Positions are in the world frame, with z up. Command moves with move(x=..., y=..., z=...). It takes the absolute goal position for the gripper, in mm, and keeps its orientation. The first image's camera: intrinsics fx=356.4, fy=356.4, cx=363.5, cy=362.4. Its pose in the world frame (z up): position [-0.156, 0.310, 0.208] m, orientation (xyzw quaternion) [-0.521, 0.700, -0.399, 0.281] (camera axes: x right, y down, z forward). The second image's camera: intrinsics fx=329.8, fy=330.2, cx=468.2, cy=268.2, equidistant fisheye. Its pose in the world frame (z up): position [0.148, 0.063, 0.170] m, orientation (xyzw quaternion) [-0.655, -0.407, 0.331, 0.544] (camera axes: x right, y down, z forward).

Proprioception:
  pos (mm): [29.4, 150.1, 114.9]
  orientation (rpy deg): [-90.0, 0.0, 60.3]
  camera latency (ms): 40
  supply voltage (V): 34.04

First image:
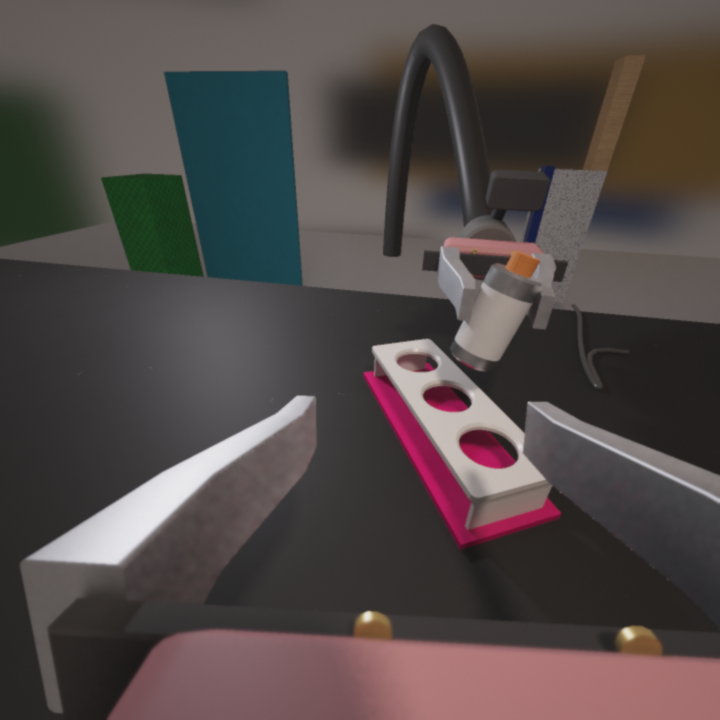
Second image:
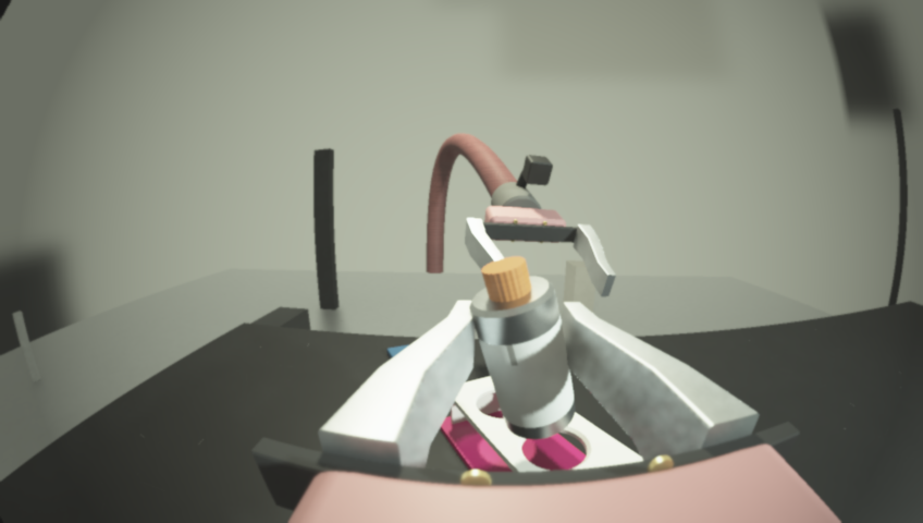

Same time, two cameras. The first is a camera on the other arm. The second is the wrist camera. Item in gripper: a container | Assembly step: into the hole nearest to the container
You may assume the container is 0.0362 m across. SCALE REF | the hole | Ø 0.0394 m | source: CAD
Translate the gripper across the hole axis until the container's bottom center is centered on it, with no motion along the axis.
move(x=27.8, y=166.4, z=114.9)
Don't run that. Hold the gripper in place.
move(x=29.4, y=150.1, z=114.9)
